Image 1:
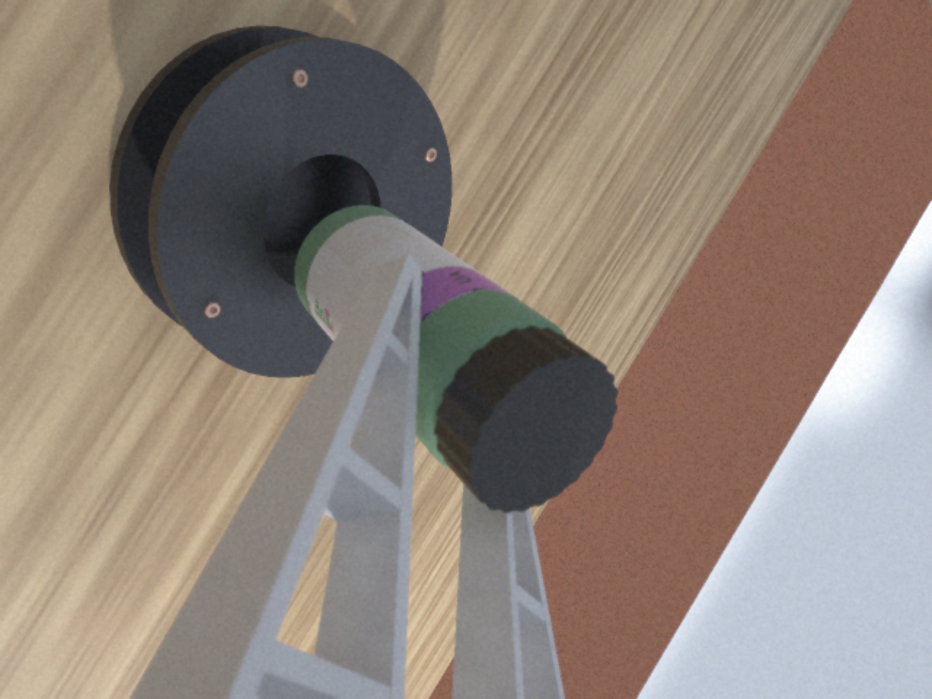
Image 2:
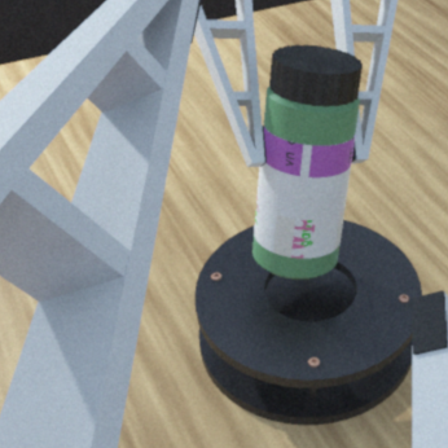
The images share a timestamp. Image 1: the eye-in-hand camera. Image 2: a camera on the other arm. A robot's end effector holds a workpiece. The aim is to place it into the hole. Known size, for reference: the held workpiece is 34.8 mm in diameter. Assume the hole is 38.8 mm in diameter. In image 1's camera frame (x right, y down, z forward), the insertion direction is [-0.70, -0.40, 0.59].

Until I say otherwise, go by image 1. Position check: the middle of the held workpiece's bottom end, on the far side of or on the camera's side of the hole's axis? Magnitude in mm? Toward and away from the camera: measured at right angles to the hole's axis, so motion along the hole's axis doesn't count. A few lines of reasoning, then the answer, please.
Image 1: leading end at (354, 266), hole at (326, 225)
Image 2: leading end at (294, 258), hole at (310, 287)
Let g be the gap along the axis, d the offset away from image 1's camera, and s the offset downward in image 1
s ≈ 6.3 mm
In image 1 it looks 11.4 mm out along the axis: 0.62 g + 0.78 d - 0.02 s = 11.4
In image 2 it looks 11.5 mm out along the axis: 0.7 g - 0.42 d + 0.58 s = 11.5
Solving: g = 13.6 mm, d = 4.0 mm
Answer: Far side, 4.0 mm
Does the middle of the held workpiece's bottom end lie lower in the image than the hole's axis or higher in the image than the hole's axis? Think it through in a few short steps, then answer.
Leading end at (354, 266), hole at (326, 225)
Gap along the axis ≈ 13.6 mm
Pushed straight in, it lands at (325, 250)
Its miss has a component of 22.4 px down in the image
Scale that way ≈ 3.57 px/mm
Offset = 22.4 / 3.57 = 6.3 mm
Answer: Lower
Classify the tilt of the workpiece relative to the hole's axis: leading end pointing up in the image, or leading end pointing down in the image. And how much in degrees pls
Up, 7°
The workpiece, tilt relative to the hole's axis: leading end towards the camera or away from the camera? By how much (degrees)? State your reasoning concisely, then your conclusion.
If it were straight, the workpiece would be seen about 42° from end-on
It's seen about 32° from end-on
Its tail end leans 42 - 32 = 10° towards the camera, so its leading end points away from the camera
Answer: Away, 10°
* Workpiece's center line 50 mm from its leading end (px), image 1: (448, 349)
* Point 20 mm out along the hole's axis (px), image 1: (370, 247)
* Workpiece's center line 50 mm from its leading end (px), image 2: (307, 147)
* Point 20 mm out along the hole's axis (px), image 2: (311, 252)
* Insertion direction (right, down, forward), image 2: [-0.05, 0.77, 0.63]
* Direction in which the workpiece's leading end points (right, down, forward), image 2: [-0.13, 0.88, 0.45]
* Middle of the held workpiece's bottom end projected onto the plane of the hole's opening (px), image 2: (294, 281)
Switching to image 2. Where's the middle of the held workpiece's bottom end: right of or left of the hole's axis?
Left
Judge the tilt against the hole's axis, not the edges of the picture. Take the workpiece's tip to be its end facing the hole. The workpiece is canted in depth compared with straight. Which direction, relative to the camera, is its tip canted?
Toward the camera
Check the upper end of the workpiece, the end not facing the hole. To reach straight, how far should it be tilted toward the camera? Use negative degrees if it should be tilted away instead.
12°
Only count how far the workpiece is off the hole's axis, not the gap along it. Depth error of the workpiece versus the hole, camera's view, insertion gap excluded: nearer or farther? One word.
farther
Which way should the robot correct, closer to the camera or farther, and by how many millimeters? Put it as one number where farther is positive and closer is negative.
-2.9 mm
